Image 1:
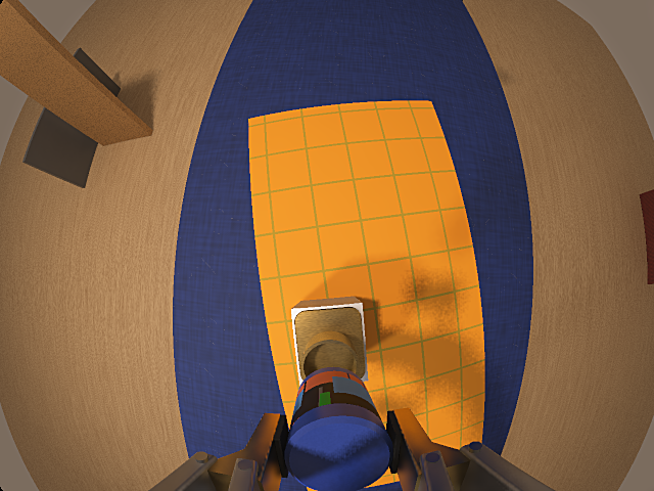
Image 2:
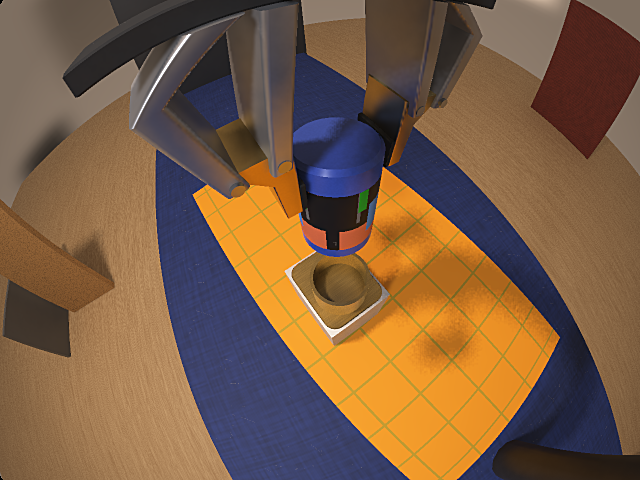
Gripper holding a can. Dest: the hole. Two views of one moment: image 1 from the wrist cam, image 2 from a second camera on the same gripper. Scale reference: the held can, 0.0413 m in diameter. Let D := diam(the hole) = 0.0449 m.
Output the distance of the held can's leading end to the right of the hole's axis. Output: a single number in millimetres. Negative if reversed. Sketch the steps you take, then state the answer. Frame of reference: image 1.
Leading end at (332, 397), hole at (330, 367)
Gap along the axis ≈ 67.5 mm
Pushed straight in, it lands at (331, 362)
Its miss has a component of 1.8 px to the right
Scale that way ≈ 1.19 px/mm
Offset = 1.8 / 1.19 = 1.5 mm
Answer: 1.5
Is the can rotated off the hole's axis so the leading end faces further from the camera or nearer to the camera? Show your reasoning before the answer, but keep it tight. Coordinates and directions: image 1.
If it were straight, the can would be seen about 27° from end-on
It's seen about 25° from end-on
Its rear end leans 27 - 25 = 2° nearer to the camera, so its leading end points further from the camera
Answer: Further
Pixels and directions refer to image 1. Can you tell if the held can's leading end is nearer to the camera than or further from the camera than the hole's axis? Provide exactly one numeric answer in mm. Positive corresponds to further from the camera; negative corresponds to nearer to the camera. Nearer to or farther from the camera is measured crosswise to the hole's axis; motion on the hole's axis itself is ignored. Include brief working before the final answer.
Image 1: leading end at (332, 397), hole at (330, 367)
Image 2: leading end at (336, 228), hole at (339, 276)
Let g be the gap along the axis, d the offset away from image 1's camera, and s the offset to the right in image 1
s ≈ 1.5 mm
In image 1 it looks 18.5 mm out along the axis: 0.35 g + 0.94 d - 0.01 s = 18.5
In image 2 it looks 28.8 mm out along the axis: 0.35 g - 0.8 d + 0.49 s = 28.8
Solving: g = 67.6 mm, d = -5.5 mm
Answer: -5.5
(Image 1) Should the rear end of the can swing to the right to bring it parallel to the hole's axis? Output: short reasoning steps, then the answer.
Leading end at (332, 397)
50 mm back along its center line: (337, 443)
If it were straight, that would be at (333, 447)
The difference has a component of 4.2 px to the right
At about 2.43 px/mm, that's 4.2 / 2.43 = 1.7 mm
Its rear end leans asin(1.7 / 50) = 2° that way, so its leading end points to the left
Answer: No
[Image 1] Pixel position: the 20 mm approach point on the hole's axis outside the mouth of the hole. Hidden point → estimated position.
(330, 376)
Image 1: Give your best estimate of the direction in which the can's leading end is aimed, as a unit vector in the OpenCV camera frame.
[-0.05, 0.16, 0.99]
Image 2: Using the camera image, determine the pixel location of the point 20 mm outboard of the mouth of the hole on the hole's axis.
(339, 267)
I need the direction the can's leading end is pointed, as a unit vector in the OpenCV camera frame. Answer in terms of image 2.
[0.04, 0.53, 0.85]
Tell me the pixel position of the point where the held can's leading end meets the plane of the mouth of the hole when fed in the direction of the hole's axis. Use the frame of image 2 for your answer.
(338, 270)
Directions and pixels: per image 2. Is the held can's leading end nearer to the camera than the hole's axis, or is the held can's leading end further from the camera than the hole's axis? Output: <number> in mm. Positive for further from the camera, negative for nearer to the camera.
5.3
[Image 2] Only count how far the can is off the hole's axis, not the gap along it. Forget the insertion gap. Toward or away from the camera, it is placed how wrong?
Too far away from the camera
